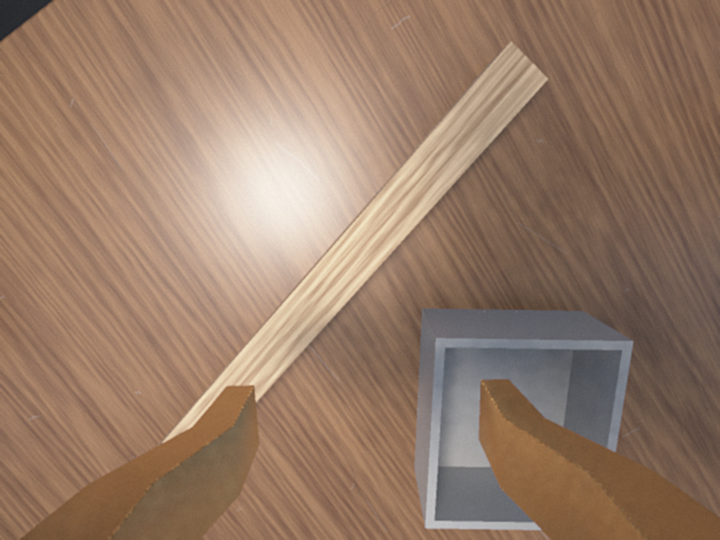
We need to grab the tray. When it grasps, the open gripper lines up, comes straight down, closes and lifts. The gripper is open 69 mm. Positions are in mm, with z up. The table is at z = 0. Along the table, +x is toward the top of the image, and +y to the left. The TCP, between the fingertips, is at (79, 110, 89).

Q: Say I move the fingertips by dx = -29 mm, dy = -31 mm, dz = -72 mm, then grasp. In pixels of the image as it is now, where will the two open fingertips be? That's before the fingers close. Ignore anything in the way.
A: (358, 390) and (500, 386)

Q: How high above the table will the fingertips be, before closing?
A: 18 mm

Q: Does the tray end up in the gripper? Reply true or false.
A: true
